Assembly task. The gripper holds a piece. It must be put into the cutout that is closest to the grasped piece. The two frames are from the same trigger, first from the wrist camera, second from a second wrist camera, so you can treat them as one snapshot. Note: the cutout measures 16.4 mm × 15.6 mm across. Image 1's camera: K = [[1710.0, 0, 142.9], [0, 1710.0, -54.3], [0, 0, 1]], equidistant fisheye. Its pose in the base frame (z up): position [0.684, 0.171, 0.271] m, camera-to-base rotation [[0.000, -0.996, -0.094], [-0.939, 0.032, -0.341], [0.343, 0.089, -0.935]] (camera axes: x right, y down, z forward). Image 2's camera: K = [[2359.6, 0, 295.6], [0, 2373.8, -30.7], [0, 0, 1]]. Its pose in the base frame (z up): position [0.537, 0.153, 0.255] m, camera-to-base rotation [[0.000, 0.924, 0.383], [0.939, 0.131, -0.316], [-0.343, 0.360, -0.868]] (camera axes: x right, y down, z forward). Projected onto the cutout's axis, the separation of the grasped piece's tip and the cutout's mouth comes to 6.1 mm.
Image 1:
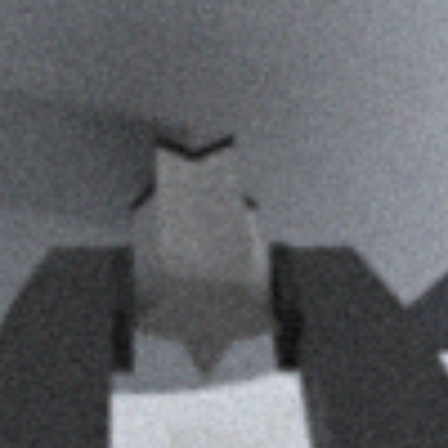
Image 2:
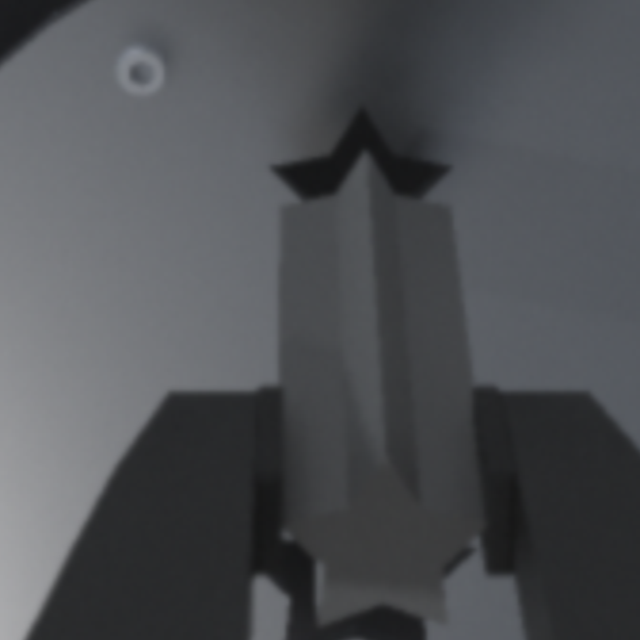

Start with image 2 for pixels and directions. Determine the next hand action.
It's lined up and straight, so push it straight in.
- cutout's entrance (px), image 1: (193, 187)
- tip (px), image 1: (193, 197)
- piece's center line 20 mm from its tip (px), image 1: (198, 240)
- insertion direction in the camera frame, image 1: [0.00, -0.09, 1.00]
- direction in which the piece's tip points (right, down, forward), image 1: [0.00, -0.09, 1.00]
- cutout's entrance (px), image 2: (360, 193)
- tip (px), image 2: (365, 230)
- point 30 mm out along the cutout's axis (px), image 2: (371, 380)
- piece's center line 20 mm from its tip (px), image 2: (372, 356)
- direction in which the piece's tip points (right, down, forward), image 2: [0.00, -0.39, 0.92]
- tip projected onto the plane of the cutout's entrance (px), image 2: (363, 196)
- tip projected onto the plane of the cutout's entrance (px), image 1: (192, 185)
